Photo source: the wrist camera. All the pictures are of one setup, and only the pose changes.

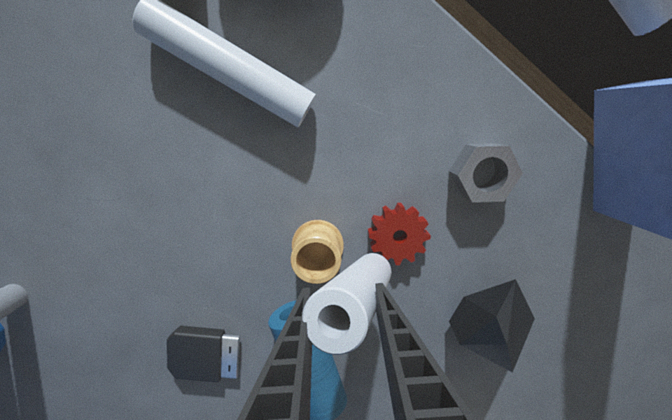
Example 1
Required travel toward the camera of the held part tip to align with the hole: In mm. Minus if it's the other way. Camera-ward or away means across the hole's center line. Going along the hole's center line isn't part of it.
+7.2
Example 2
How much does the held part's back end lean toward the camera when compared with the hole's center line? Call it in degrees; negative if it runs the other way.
+17.1
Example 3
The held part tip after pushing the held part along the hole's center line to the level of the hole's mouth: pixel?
x=372, y=268

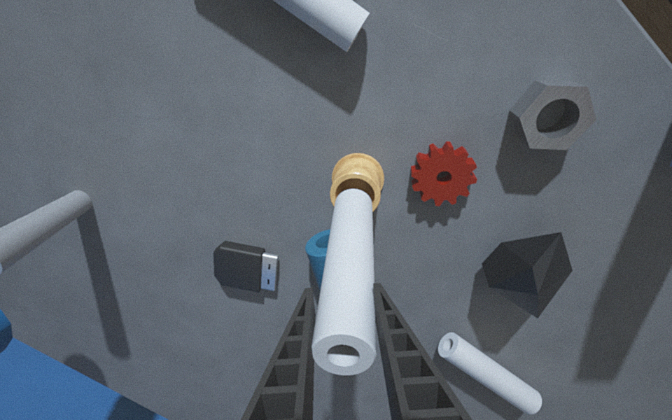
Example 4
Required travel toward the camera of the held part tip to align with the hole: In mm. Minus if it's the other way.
+0.2
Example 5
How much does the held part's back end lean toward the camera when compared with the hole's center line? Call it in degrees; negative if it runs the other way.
-0.6
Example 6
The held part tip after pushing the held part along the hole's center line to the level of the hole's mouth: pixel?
x=354, y=196

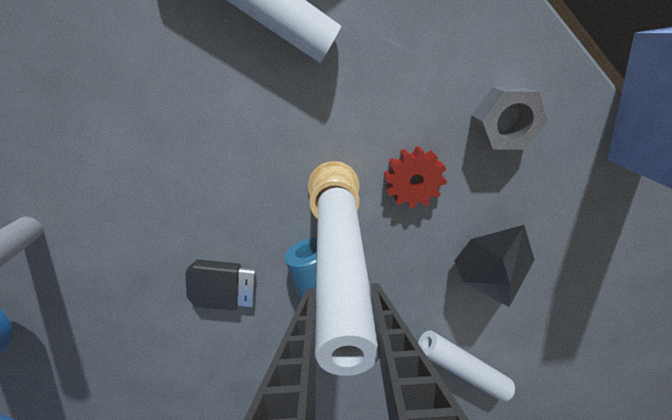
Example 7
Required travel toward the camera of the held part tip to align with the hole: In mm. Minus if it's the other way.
-4.9
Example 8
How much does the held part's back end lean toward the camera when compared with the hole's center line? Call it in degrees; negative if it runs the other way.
-3.6
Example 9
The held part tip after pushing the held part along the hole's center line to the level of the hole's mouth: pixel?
x=336, y=195

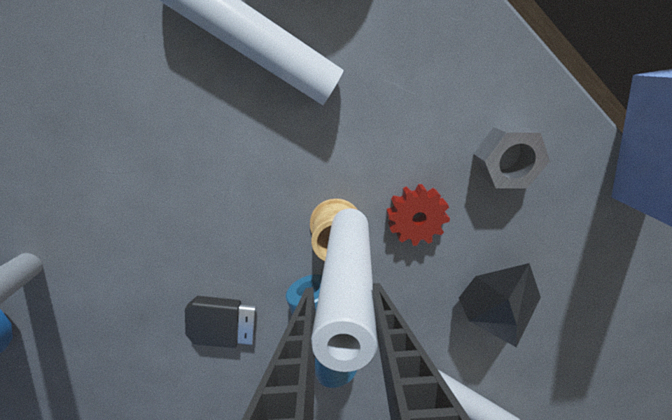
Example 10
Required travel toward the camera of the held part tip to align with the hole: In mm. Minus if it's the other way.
-10.5
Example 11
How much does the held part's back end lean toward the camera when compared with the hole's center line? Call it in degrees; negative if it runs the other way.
+3.7
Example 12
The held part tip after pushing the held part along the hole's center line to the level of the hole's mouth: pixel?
x=349, y=224

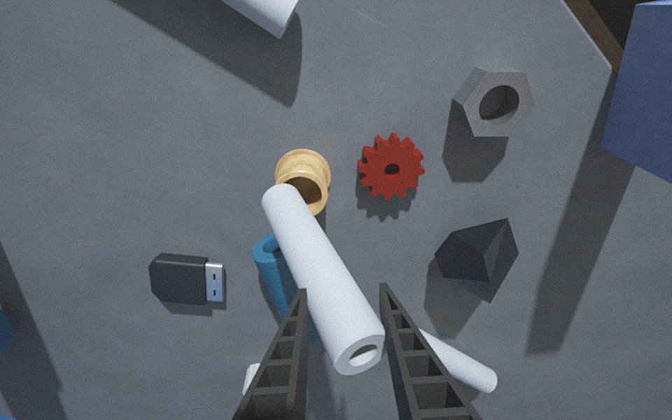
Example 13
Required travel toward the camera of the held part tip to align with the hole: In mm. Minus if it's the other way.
+2.5
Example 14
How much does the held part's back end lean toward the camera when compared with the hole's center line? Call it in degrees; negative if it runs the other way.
-0.3
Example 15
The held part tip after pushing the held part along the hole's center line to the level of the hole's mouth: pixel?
x=281, y=197

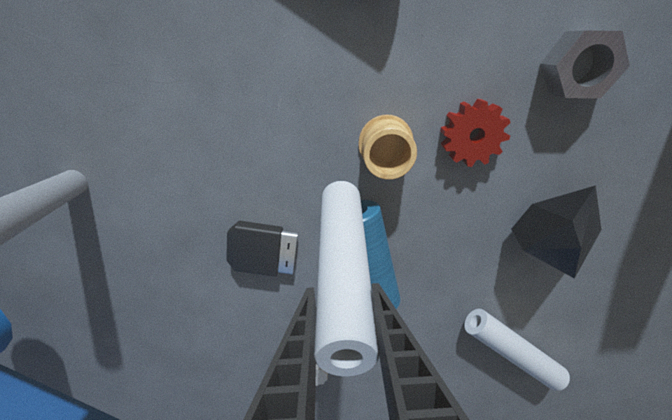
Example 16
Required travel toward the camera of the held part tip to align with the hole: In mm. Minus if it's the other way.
+15.7
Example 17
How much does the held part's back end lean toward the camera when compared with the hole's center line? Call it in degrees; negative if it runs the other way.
-8.4
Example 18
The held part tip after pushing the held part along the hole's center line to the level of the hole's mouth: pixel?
x=341, y=188

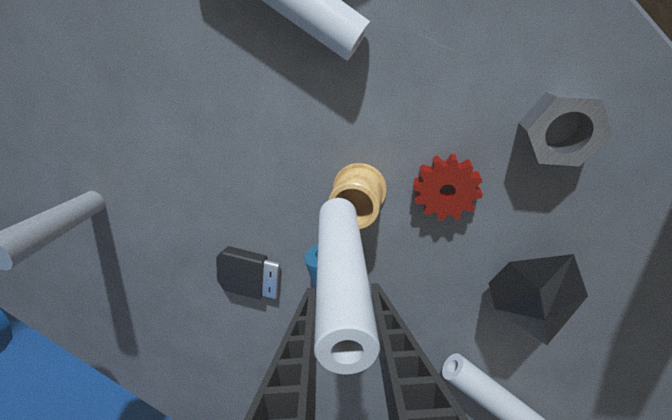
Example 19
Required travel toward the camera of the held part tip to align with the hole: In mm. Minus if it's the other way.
+5.2
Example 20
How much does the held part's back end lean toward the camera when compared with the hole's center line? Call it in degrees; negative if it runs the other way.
+6.3
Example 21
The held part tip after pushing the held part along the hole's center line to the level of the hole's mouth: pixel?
x=339, y=210

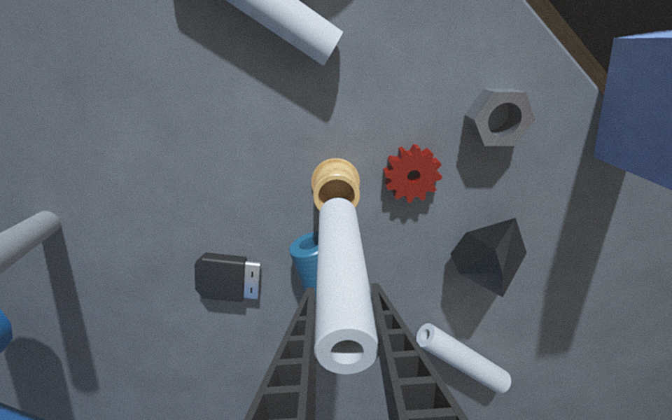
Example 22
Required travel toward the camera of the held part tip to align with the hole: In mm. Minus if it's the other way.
0.0
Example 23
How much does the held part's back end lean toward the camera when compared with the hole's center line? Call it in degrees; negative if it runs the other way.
0.0
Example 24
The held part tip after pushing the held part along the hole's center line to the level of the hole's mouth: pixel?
x=336, y=196
